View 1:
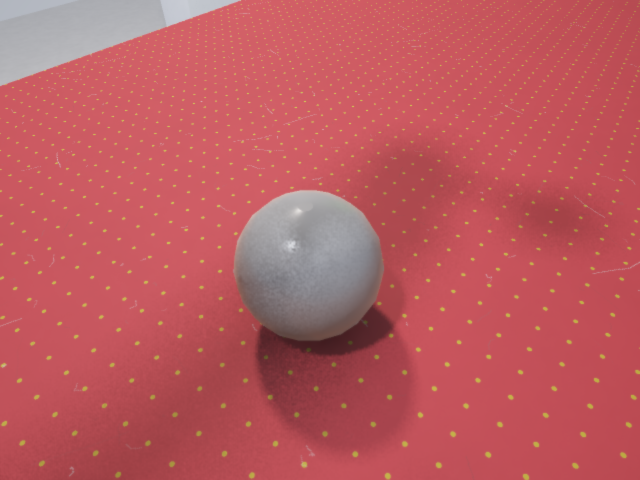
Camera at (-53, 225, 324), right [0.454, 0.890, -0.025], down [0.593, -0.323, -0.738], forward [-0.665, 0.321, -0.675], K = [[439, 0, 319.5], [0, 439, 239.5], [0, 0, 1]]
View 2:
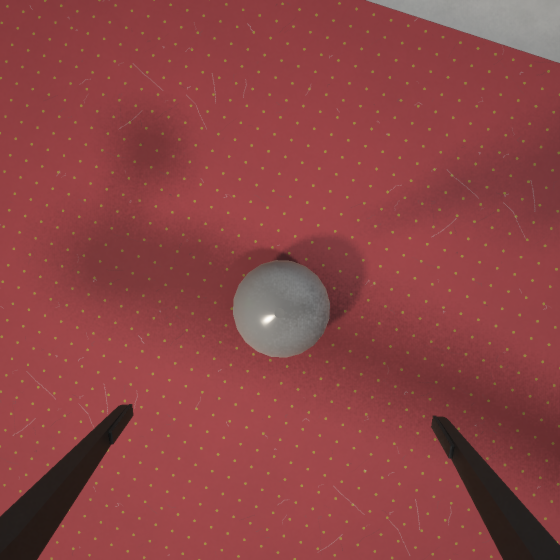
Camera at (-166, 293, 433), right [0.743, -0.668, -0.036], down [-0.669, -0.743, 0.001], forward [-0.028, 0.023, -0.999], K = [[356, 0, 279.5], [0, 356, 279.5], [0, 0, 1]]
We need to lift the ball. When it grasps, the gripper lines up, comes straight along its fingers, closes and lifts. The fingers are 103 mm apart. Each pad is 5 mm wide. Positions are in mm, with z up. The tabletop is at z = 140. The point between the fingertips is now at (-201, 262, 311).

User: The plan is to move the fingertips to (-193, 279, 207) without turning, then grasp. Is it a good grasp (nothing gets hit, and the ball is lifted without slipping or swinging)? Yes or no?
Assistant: No
